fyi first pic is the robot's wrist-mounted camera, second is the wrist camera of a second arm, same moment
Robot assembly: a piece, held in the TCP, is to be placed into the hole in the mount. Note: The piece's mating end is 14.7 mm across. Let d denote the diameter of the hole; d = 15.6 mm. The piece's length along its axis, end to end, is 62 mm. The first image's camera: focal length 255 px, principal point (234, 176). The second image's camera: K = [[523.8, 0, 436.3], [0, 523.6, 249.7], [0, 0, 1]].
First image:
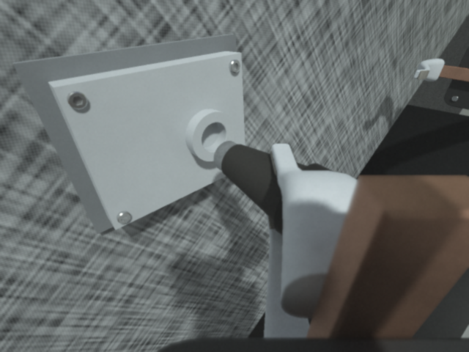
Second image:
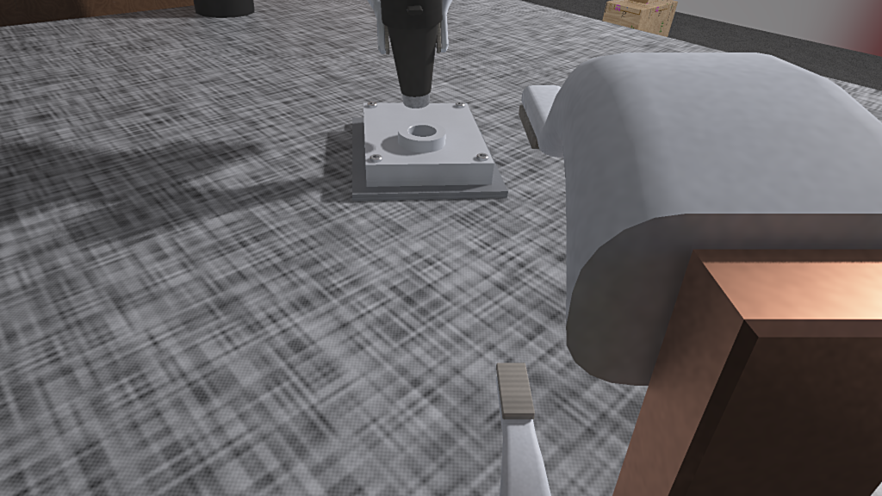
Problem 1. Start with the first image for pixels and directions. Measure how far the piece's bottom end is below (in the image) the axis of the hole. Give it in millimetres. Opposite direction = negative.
5.2
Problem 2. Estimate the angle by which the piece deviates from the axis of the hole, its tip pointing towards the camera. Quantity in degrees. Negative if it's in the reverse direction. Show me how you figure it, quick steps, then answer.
If it were straight, the piece would be seen about 44° from end-on
It's seen about 49° from end-on
Its rear end leans 49 - 44 = 5° farther from the camera, so its tip points closer to the camera
So: 5
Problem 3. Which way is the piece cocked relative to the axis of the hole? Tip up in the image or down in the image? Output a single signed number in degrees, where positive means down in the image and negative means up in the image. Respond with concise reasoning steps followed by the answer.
Tip at (224, 154)
30 mm back along its center line: (272, 183)
If it were straight, that would be at (270, 179)
The difference has a component of 2.0 px down in the image
At about 2.46 px/mm, that's 2.0 / 2.46 = 0.8 mm
Its rear end leans asin(0.8 / 30) = 2° that way, so its tip points up in the image
So: -2
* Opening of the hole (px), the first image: (214, 137)
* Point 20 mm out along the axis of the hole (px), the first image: (239, 149)
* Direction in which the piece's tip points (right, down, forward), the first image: [-0.67, -0.44, 0.59]
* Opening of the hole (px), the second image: (422, 130)
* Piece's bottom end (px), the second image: (416, 102)
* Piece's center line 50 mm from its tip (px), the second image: (411, 5)
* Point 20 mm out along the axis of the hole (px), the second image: (423, 95)
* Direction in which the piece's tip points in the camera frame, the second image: [0.02, 0.76, 0.65]
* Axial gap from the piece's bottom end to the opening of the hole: 14.2 mm
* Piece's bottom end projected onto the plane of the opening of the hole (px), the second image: (415, 127)
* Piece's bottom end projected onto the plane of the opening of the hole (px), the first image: (208, 145)
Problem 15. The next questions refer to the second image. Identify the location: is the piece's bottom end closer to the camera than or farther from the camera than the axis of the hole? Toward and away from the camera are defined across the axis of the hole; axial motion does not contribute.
Farther
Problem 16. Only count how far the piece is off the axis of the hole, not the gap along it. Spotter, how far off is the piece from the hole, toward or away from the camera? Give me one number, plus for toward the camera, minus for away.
-4.1 mm
